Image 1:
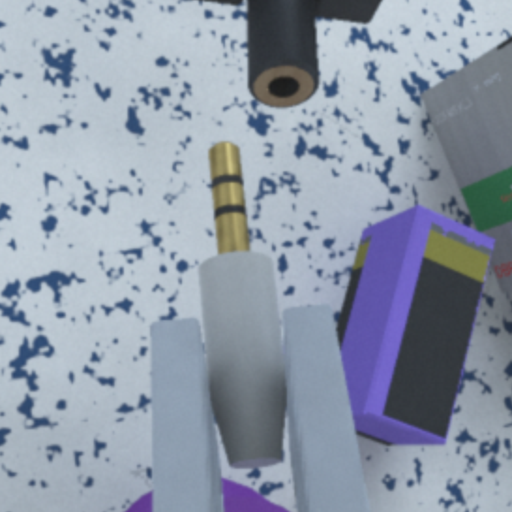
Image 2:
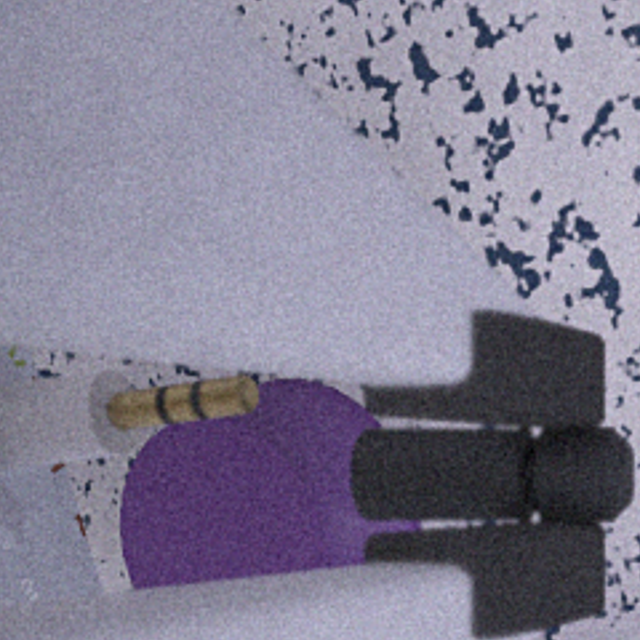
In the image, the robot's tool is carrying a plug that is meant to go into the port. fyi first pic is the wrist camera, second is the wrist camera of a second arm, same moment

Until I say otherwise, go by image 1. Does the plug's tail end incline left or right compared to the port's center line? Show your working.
Leading end at (223,146)
30 mm back along its center line: (250,416)
If it were straight, that would be at (224,404)
The difference has a component of 24.7 px right
At about 10.29 px/mm, that's 24.7 / 10.29 = 2.4 mm
Its tail end leans asin(2.4 / 30) = 5° that way, so its leading end points left
=> right
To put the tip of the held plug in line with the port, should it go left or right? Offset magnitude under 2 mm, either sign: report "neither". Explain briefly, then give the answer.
Leading end at (223,146), port at (283,86)
Gap along the axis ≈ 10.1 mm
Pushed straight in, it lands at (223,73)
Its miss has a component of 60.2 px left
Scale that way ≈ 8.75 px/mm
Offset = 60.2 / 8.75 = 6.9 mm
=> right
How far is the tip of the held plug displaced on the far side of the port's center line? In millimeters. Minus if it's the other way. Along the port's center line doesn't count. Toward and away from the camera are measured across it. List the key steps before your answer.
Image 1: leading end at (223,146), port at (283,86)
Image 2: leading end at (251,393), port at (364,474)
Let g be the gap along the axis, d the offset away from image 1's camera, and s the offset to the right in image 1
s ≈ -6.9 mm
In image 1 it looks 5.9 mm out along the axis: 0.76 g + 0.65 d + 0.03 s = 5.9
In image 2 it looks 9.9 mm out along the axis: 0.94 g - 0.32 d + 0.08 s = 9.9
Solving: g = 10.2 mm, d = -2.6 mm
=> -2.6
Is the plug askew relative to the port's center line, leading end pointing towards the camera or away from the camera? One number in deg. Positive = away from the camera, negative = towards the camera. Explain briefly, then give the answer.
Leading end at (223,146)
30 mm back along its center line: (250,416)
If it were straight, that would be at (224,404)
The difference has a component of 16.4 px away from the camera
At about 3.8 px/mm, that's 16.4 / 3.8 = 4.3 mm
Its tail end leans asin(4.3 / 30) = 8° that way, so its leading end points towards the camera
=> -8
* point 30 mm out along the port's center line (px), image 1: (292,319)
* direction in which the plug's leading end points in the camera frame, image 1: [-0.08, -0.95, 0.30]
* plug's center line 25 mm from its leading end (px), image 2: (12,426)
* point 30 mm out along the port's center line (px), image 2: (48,474)
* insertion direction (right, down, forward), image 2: [0.99, 0.00, -0.13]
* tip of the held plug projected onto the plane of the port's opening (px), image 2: (361,392)
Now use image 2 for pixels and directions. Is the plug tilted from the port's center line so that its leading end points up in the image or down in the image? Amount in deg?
up, 7°
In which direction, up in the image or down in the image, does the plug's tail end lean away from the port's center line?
down
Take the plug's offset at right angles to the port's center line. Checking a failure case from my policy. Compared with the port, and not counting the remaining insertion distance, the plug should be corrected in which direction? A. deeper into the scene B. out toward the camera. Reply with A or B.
A
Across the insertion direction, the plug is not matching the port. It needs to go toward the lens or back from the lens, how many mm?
Back from the lens, 0.6 mm.
